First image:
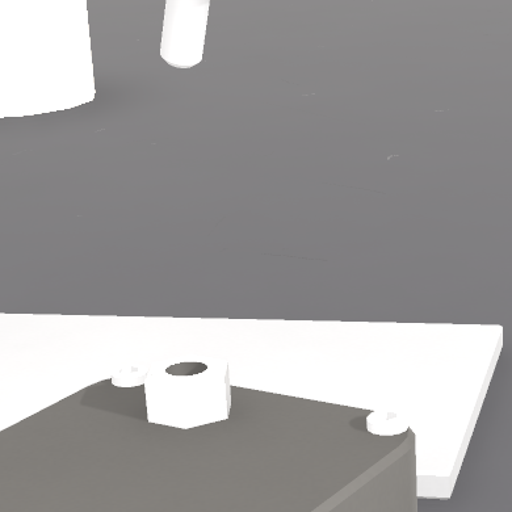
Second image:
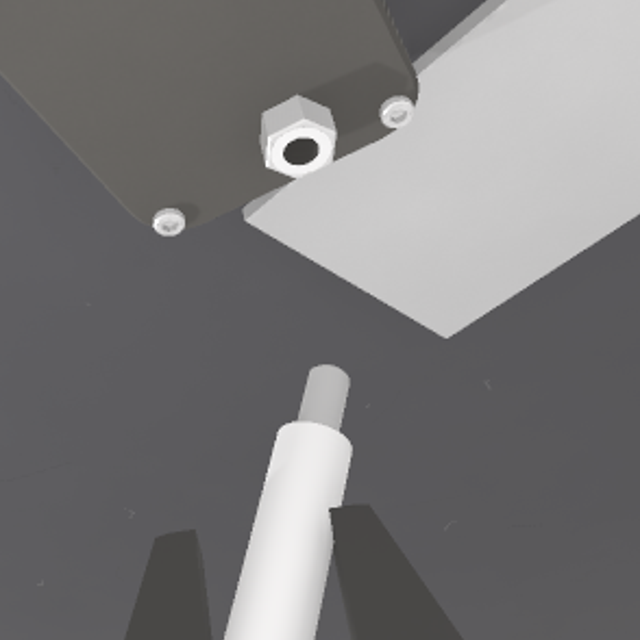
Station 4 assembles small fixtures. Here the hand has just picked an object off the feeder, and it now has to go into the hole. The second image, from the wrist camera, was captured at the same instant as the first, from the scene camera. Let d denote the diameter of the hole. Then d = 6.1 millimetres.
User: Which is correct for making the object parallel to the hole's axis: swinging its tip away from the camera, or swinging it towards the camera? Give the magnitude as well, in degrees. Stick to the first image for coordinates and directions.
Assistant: towards, 19 degrees
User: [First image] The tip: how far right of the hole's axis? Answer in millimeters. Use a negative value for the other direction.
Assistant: +2.7
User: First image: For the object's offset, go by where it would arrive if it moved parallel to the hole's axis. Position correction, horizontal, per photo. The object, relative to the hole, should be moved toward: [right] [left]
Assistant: Left
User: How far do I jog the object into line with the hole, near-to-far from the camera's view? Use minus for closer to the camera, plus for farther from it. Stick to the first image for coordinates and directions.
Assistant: +2.7 mm
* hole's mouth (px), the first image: [186, 368]
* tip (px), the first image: [180, 60]
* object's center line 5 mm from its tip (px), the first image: [184, 26]
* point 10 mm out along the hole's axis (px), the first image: [180, 302]
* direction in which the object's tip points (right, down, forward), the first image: [-0.16, 0.77, 0.62]
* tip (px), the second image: [330, 372]
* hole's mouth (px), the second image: [301, 151]
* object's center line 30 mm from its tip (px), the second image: [281, 584]
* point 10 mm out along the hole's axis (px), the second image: [312, 192]
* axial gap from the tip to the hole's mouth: 43.7 mm
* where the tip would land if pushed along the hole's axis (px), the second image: [279, 159]
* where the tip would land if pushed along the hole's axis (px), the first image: [206, 373]
